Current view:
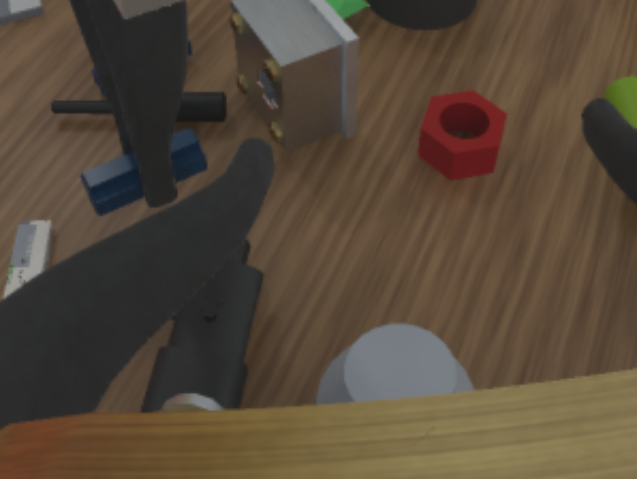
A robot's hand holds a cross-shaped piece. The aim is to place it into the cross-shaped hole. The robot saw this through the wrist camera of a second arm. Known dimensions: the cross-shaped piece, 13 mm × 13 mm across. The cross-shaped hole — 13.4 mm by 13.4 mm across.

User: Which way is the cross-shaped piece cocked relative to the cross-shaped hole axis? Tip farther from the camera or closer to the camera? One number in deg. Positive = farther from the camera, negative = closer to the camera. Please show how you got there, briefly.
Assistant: If it were straight, the cross-shaped piece would be seen about 79° from end-on
It's seen about 78° from end-on
Its rear end leans 79 - 78 = 1° closer to the camera, so its tip points farther from the camera
Answer: 1

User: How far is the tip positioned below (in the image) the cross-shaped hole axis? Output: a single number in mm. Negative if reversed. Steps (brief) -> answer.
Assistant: Tip at x=198, y=148, cross-shaped hole at x=266, y=86
Gap along the axis ≈ 29.3 mm
Pushed straight in, it lands at x=285, y=113
Its miss has a component of 32.2 px down in the image
Scale that way ≈ 3.19 px/mm
Offset = 32.2 / 3.19 = 10.1 mm
Answer: 10.1

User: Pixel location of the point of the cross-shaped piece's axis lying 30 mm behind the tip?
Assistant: x=106, y=187

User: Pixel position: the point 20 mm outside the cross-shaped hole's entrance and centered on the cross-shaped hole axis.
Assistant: x=208, y=108

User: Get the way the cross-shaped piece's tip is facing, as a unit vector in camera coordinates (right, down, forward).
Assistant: [0.84, -0.36, 0.41]
